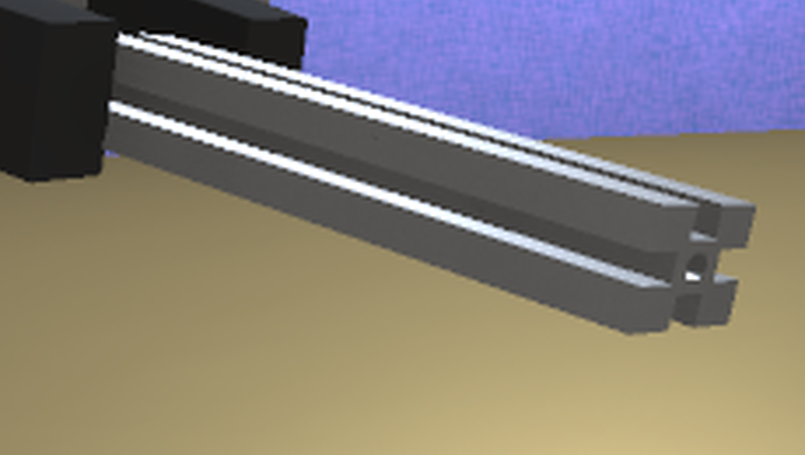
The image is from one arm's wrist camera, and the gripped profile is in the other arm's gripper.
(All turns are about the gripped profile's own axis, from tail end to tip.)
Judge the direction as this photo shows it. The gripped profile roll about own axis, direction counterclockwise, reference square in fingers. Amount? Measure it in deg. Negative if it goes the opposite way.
-9
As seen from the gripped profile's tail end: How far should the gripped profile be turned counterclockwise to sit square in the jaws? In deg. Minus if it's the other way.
-9
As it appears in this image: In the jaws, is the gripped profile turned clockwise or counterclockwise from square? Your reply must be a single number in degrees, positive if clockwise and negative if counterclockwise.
9
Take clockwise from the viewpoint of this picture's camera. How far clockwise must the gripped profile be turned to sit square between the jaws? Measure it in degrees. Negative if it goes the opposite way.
-9
